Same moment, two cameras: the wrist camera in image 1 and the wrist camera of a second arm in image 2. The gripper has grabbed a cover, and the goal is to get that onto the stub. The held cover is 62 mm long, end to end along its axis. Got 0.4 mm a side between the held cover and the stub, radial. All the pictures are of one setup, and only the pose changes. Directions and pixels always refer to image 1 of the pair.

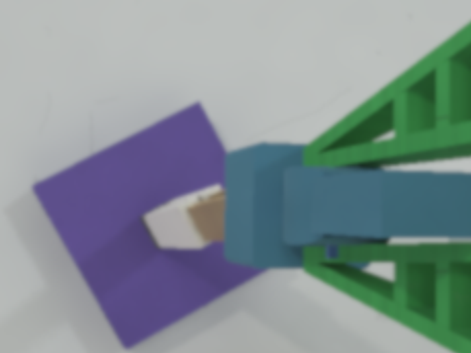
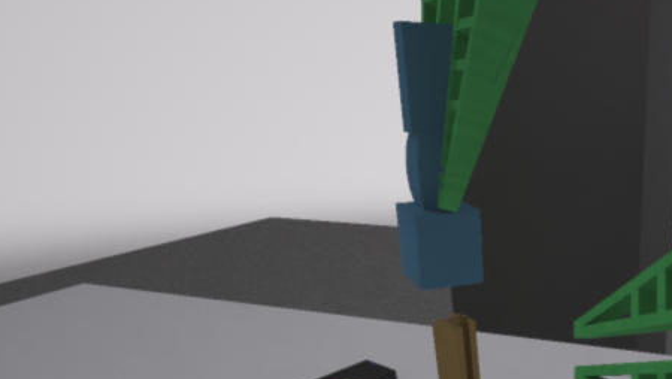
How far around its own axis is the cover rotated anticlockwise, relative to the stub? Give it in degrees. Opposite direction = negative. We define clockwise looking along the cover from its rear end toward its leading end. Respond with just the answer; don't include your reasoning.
-29
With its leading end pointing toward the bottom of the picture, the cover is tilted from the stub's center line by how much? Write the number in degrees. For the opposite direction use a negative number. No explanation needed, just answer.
-2
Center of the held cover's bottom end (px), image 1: [278, 207]
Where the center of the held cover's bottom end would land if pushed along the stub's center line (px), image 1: [260, 210]

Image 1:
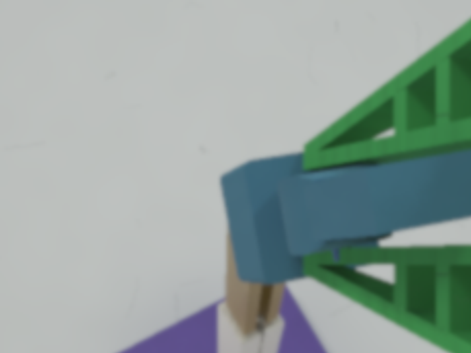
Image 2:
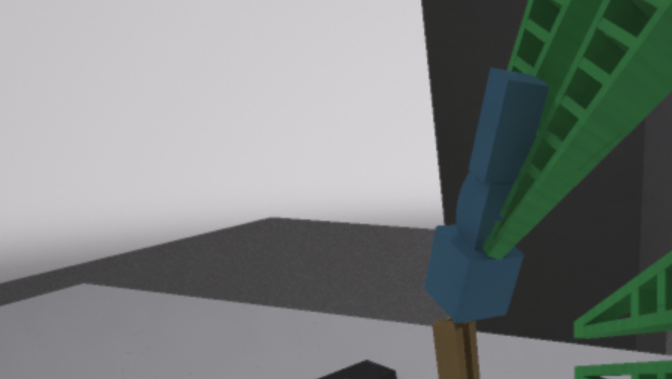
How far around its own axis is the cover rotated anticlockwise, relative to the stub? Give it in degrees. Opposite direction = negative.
-16
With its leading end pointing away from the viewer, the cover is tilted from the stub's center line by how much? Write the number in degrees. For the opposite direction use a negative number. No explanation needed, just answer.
18
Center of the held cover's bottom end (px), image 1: [281, 219]
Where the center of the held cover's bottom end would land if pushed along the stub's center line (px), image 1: [279, 232]
